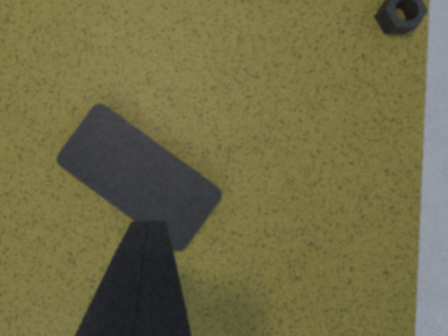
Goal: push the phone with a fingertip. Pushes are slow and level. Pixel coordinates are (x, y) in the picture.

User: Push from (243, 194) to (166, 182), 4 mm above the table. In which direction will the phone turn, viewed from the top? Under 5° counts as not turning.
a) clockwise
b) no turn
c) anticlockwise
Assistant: b
